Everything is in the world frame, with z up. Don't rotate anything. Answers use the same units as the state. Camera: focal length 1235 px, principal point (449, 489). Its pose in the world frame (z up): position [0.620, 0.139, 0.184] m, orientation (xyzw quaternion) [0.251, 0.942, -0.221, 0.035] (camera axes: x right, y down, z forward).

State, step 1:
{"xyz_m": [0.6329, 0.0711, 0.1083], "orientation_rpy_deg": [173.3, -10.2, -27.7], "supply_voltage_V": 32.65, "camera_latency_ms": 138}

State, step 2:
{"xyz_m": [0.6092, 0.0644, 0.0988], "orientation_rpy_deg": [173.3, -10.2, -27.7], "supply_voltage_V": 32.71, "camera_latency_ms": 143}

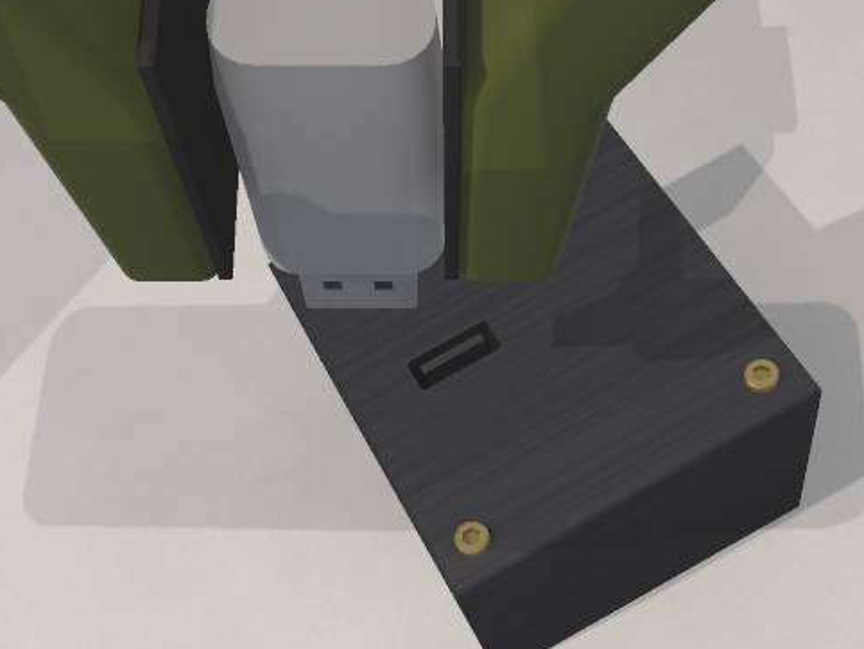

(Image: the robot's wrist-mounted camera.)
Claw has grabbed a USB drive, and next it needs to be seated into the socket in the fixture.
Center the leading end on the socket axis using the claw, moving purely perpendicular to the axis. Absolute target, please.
[0.6004, 0.0565, 0.0988]
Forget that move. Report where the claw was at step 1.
[0.6329, 0.0711, 0.1083]
